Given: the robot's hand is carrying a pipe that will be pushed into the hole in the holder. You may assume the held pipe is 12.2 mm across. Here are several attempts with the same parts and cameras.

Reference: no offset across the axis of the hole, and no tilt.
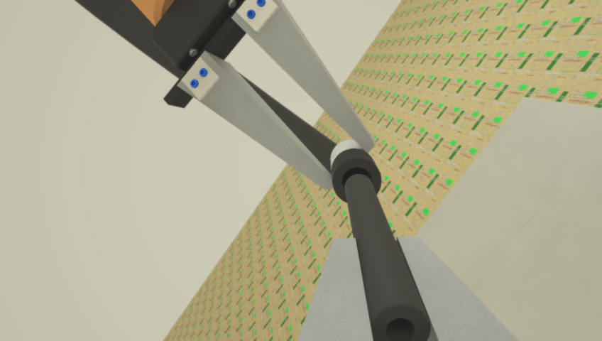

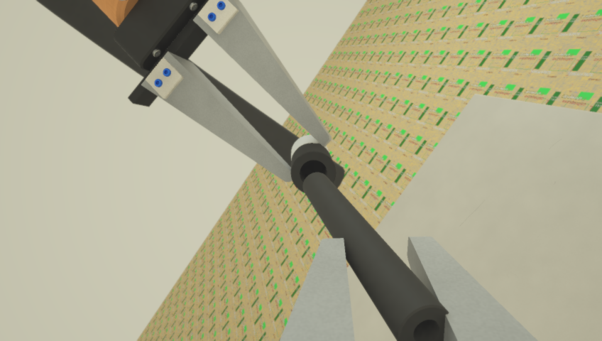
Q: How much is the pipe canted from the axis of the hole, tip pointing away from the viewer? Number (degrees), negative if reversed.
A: -3

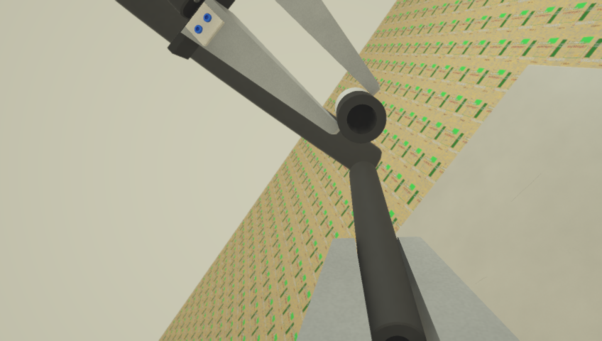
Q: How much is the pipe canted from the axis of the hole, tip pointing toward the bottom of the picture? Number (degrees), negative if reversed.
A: -5

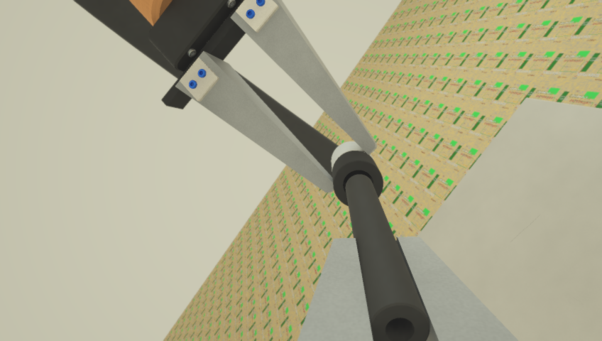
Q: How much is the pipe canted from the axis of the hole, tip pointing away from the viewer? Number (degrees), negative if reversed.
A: 0
